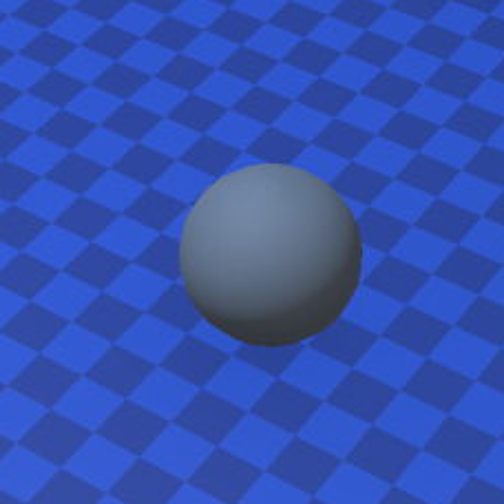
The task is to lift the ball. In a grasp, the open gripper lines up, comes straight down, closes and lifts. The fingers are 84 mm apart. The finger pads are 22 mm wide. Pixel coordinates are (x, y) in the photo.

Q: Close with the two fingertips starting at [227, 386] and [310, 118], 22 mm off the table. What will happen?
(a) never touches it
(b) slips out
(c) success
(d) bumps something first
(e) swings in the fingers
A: c
